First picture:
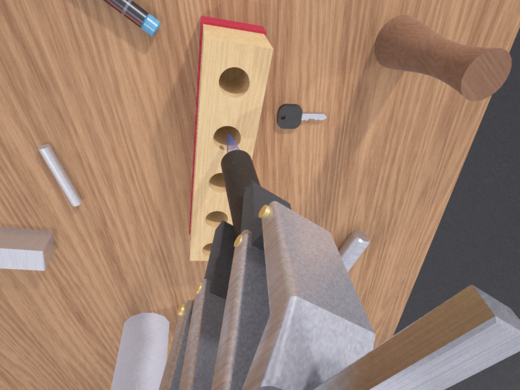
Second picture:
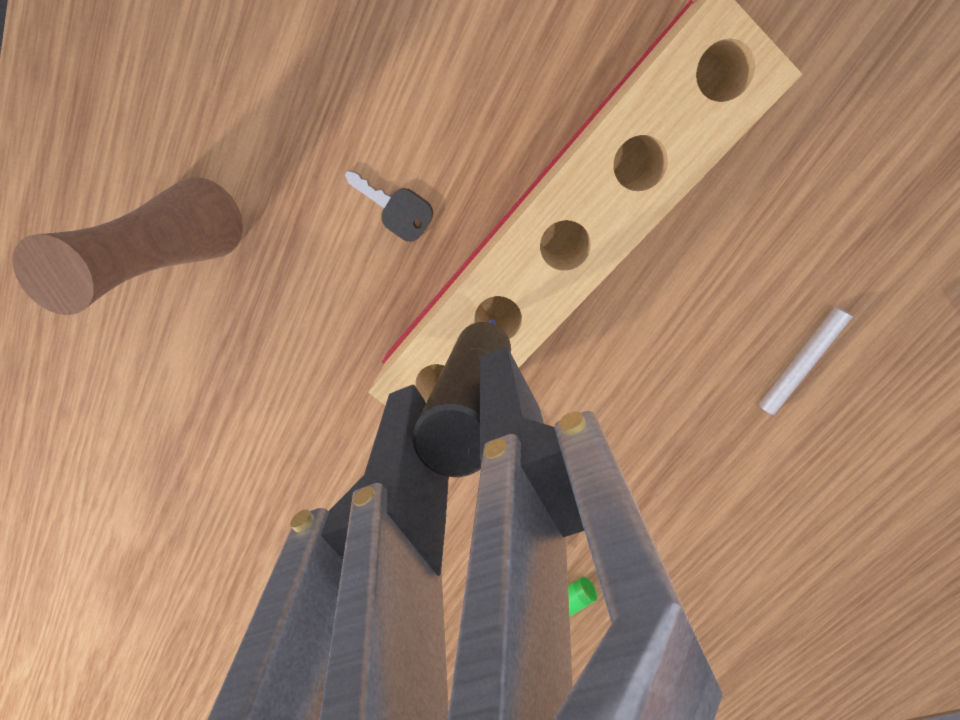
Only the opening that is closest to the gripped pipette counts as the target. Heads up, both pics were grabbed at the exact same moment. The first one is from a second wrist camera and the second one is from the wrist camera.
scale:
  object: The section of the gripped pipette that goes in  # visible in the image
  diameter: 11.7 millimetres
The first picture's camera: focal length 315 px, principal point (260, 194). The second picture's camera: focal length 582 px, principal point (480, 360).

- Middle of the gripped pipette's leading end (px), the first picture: (228, 135)
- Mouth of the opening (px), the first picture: (227, 138)
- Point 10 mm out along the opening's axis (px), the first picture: (228, 146)
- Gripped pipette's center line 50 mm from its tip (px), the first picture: (241, 181)
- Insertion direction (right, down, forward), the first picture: [-0.15, -0.64, 0.76]
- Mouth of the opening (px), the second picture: (498, 319)
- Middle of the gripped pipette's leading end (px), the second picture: (492, 322)
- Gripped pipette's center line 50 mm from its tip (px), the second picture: (477, 366)
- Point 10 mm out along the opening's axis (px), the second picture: (497, 327)
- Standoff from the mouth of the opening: 0.2 mm
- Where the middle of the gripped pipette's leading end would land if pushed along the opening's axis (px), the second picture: (492, 322)
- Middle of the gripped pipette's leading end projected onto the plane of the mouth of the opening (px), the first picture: (228, 135)
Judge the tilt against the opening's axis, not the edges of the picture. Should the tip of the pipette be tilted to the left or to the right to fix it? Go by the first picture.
The tip should be tilted to the right.
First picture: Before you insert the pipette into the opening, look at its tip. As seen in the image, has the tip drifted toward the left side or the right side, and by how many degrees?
The left side, 3 degrees
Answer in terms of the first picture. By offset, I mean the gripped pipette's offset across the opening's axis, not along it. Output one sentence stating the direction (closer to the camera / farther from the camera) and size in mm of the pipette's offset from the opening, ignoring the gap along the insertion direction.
The pipette is 2.1 mm closer to the camera.
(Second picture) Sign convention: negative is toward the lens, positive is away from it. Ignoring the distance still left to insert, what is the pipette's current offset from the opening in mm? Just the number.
1.5
